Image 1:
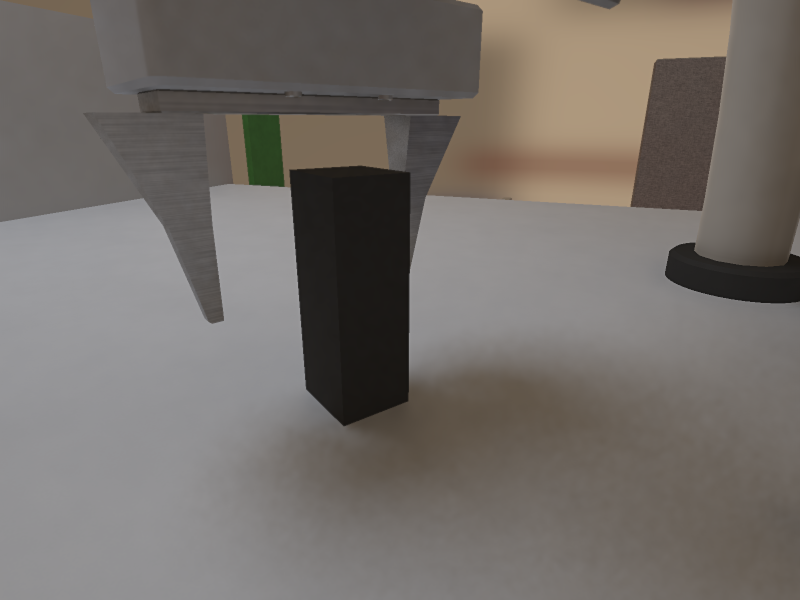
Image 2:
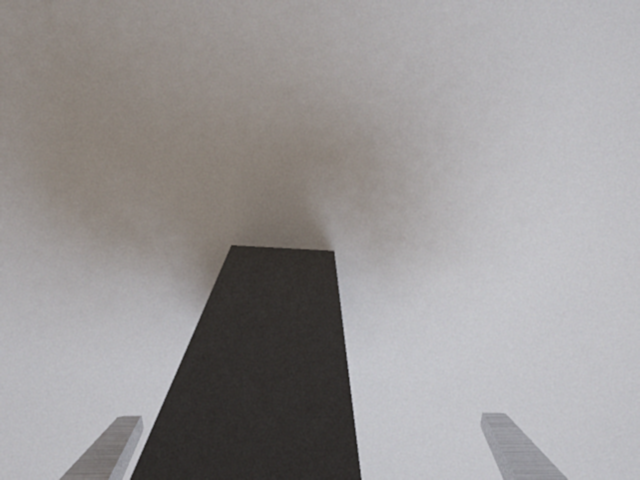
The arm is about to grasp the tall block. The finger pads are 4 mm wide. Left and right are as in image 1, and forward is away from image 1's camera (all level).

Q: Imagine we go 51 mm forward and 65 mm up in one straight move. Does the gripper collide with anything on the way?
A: No
